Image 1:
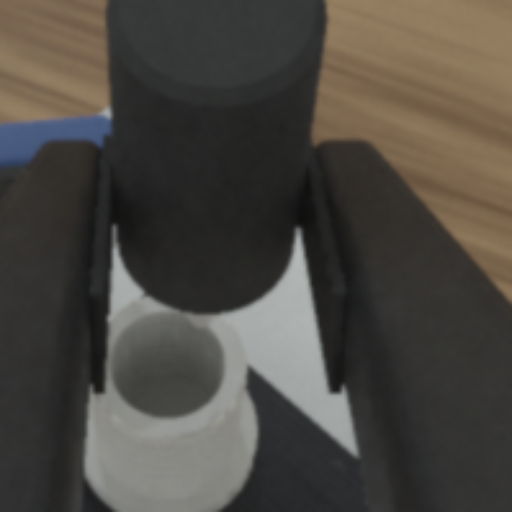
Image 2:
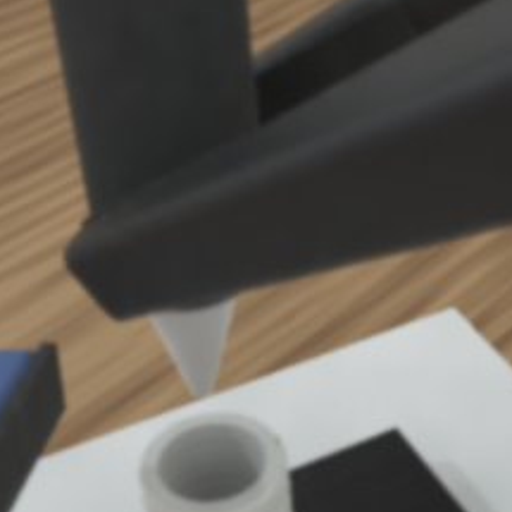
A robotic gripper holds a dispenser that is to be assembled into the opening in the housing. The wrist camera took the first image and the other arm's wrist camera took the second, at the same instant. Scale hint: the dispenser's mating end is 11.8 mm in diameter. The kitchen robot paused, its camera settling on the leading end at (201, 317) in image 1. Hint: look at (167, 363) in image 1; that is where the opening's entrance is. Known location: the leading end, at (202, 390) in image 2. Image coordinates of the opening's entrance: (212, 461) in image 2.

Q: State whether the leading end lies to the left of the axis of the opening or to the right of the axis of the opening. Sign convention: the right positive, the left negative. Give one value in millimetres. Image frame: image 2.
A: 0.0
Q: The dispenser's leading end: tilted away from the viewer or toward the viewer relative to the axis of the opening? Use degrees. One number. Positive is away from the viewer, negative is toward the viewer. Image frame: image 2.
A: 0
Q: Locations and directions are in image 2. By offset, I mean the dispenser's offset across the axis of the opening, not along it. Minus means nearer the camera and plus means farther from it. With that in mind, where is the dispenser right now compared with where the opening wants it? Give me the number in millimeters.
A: +4.0 mm
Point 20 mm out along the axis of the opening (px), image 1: (168, 278)
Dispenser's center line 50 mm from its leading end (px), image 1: (215, 40)
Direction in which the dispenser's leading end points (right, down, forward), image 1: [0.00, 0.57, 0.82]
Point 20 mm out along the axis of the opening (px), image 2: (193, 324)
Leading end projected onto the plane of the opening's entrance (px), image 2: (208, 436)
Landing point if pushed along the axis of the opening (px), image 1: (200, 347)
